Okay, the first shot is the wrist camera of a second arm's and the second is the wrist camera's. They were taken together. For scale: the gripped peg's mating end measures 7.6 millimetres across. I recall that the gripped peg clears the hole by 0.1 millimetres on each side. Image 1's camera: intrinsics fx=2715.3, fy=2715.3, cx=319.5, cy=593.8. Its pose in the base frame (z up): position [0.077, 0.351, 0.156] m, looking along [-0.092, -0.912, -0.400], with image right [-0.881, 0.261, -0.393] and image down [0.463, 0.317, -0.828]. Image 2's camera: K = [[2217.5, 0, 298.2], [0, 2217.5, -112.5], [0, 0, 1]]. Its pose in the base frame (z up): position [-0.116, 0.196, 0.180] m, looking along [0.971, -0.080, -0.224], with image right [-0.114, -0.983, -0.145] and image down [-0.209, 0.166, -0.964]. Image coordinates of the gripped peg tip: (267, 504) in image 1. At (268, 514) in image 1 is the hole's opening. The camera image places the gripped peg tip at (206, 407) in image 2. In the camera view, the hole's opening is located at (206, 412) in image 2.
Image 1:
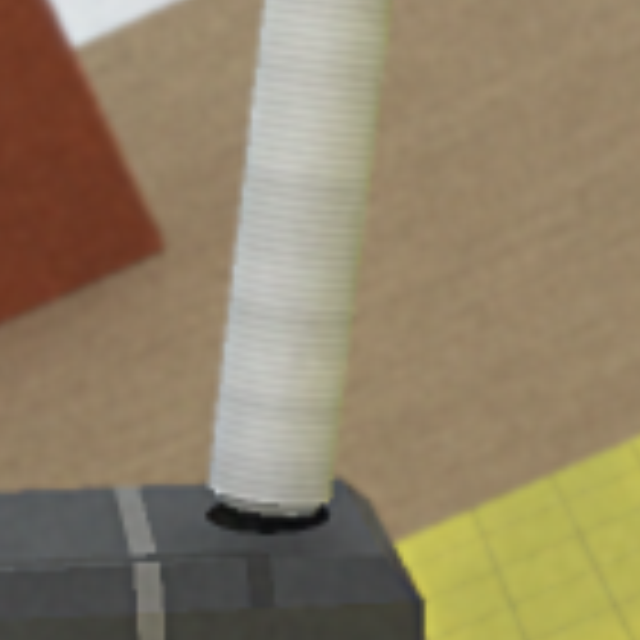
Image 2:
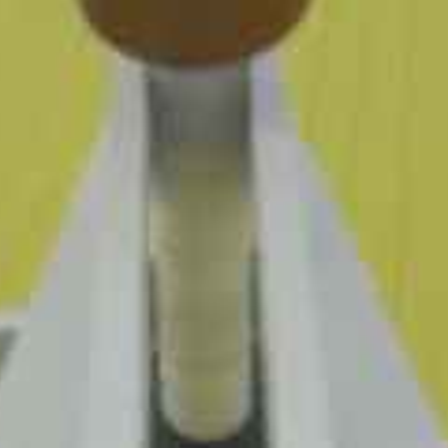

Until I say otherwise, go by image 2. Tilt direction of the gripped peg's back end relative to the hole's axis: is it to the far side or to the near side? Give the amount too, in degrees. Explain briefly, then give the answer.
If it were straight, the gripped peg would be seen about 40° from end-on
It's seen about 32° from end-on
Its back end leans 40 - 32 = 8° to the near side, so its tip points to the far side
=> near side, 8°
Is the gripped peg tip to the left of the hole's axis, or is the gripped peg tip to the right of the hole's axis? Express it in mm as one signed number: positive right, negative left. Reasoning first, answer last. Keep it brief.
Tip at (206, 407), hole at (206, 412)
Gap along the axis ≈ 0.6 mm
Pushed straight in, it lands at (207, 412)
Its miss has a component of 0.8 px right
Scale that way ≈ 11.56 px/mm
Offset = 0.8 / 11.56 = 0.1 mm
=> 0.1
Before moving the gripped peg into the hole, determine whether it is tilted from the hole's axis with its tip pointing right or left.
left
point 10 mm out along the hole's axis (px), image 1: (267, 357)
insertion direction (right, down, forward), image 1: [0.00, 0.94, 0.33]
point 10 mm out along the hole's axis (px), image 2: (193, 334)
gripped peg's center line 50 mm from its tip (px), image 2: (195, 21)
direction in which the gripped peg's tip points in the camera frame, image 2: [-0.01, 0.71, 0.70]
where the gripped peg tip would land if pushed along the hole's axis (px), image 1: (267, 514)
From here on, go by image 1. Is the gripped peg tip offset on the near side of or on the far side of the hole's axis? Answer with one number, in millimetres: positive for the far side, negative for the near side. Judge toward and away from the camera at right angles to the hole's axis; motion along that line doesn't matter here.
0.1
